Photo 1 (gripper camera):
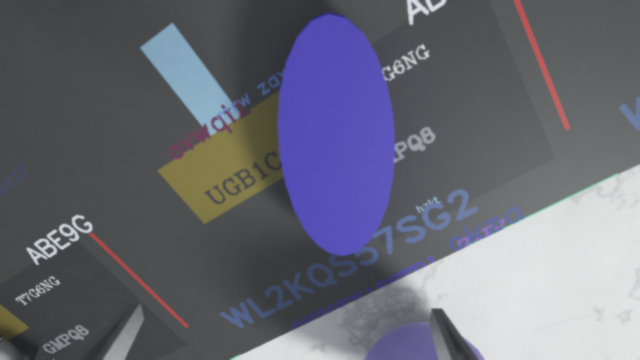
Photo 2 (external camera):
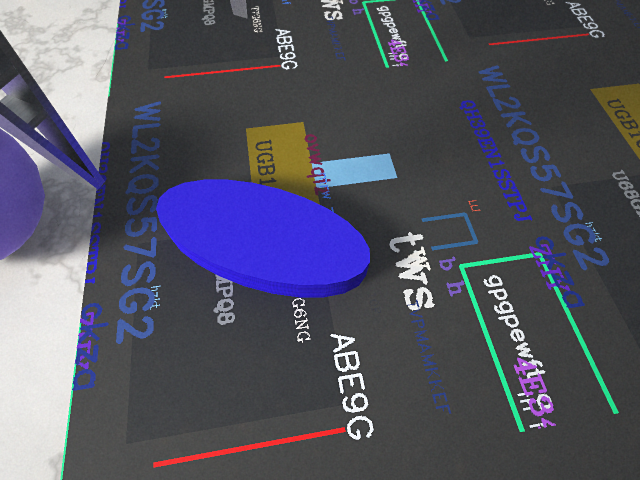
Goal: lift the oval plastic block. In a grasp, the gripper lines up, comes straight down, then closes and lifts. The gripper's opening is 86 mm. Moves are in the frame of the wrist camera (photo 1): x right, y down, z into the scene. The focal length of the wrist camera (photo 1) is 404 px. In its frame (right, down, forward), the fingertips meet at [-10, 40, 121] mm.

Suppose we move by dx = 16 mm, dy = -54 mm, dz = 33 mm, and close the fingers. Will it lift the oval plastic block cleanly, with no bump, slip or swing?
Yes.

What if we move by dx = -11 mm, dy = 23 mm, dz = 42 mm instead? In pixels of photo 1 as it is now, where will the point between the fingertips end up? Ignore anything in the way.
[266, 336]

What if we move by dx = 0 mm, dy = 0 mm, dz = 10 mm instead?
[288, 303]

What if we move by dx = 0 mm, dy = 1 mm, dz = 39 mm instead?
[294, 284]

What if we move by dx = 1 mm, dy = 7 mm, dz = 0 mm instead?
[290, 335]

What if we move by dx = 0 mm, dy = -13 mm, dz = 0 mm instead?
[285, 271]

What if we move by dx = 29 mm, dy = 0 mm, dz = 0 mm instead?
[383, 313]

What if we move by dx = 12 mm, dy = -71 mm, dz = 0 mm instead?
[325, 77]

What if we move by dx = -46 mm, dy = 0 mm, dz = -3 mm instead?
[127, 317]
